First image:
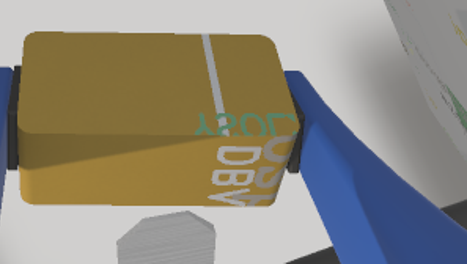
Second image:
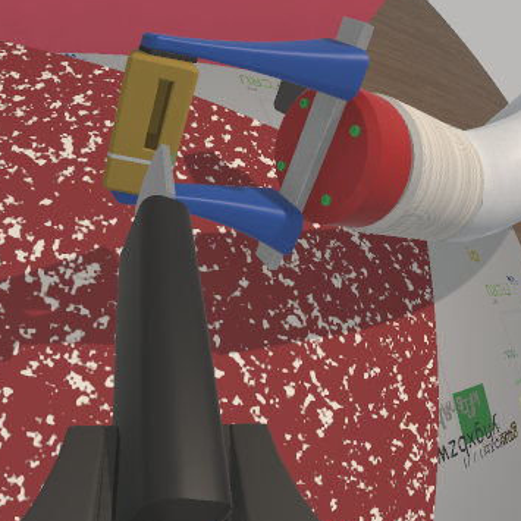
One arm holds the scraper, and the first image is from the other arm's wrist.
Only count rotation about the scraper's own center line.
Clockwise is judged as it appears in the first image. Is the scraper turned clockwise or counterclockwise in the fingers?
Counterclockwise

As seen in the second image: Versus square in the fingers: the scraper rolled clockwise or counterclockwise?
Clockwise

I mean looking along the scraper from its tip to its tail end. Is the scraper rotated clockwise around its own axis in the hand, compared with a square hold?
No
